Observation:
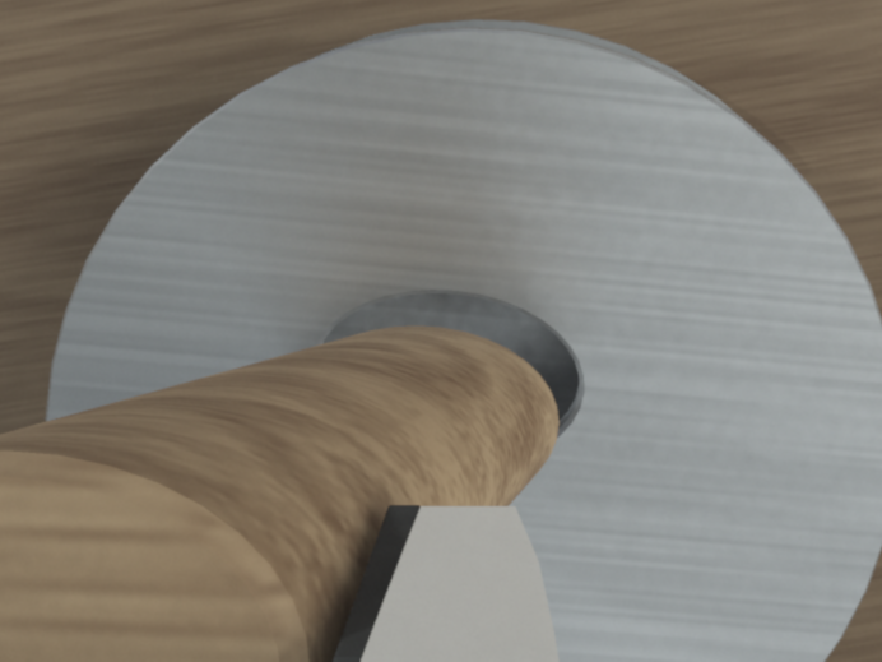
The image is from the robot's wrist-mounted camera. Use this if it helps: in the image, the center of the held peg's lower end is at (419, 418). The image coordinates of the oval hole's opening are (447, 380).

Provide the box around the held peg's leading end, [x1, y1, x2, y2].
[292, 335, 549, 503]
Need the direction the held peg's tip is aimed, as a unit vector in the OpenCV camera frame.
[0.11, 0.04, 0.99]
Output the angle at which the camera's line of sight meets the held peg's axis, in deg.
17
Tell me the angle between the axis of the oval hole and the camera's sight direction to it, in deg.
19
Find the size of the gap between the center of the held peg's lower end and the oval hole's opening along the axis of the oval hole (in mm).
13.8
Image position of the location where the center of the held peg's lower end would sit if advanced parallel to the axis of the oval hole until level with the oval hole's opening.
(430, 383)
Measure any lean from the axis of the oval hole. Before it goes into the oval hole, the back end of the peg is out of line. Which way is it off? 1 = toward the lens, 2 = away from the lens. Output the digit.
1
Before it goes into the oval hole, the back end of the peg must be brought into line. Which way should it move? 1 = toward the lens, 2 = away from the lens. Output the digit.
2
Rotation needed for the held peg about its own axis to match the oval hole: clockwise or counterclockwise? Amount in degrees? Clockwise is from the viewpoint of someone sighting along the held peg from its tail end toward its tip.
7° clockwise
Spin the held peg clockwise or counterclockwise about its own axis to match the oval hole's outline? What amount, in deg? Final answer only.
7° clockwise
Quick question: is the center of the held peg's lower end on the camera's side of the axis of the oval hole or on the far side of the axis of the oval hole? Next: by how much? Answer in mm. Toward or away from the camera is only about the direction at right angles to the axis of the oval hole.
1.1 mm to the far side
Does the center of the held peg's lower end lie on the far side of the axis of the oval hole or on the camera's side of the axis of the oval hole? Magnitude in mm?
1.1 mm to the far side
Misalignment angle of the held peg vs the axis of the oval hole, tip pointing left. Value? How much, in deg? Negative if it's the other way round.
-12
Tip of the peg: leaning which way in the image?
Right
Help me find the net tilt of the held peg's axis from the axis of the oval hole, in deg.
15
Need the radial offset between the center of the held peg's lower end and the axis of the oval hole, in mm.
2.4
